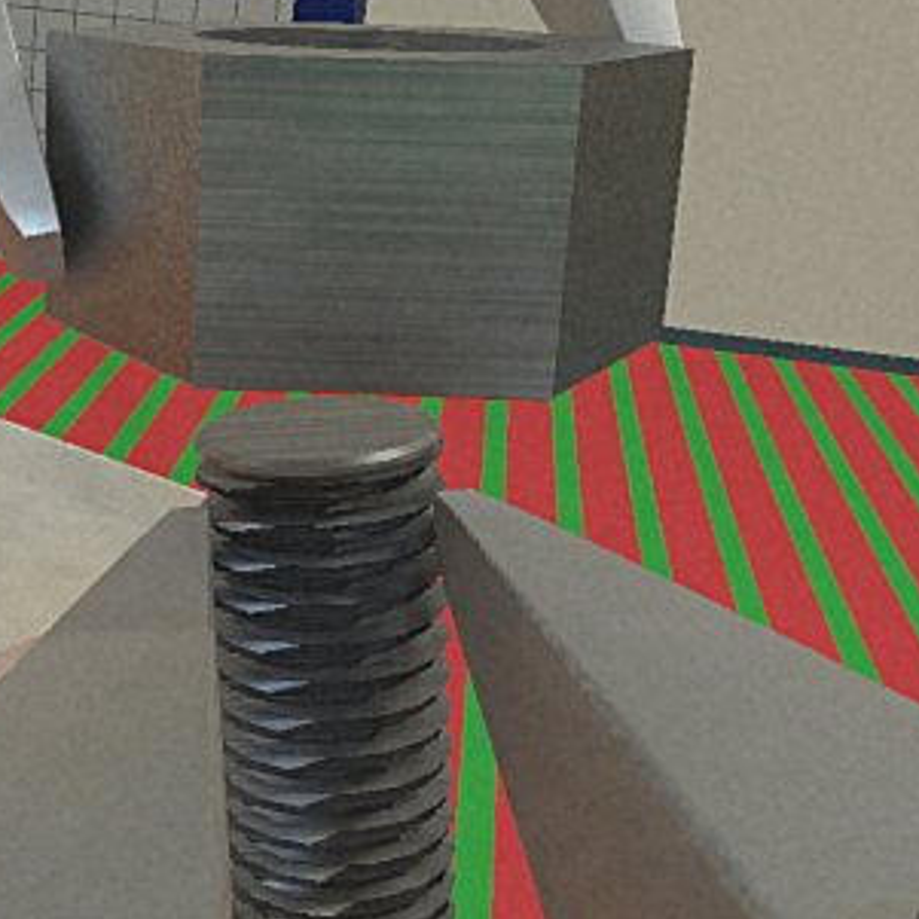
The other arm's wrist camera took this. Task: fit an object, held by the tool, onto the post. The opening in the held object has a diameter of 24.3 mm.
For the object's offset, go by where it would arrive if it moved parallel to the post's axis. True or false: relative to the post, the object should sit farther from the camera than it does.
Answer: True

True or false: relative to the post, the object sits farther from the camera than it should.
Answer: False

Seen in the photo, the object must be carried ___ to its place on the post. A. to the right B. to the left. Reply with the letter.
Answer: B

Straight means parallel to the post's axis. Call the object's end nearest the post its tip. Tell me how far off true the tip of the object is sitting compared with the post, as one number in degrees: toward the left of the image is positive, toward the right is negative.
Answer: 6°

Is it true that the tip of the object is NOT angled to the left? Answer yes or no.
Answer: no

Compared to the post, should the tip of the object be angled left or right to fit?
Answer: Right.
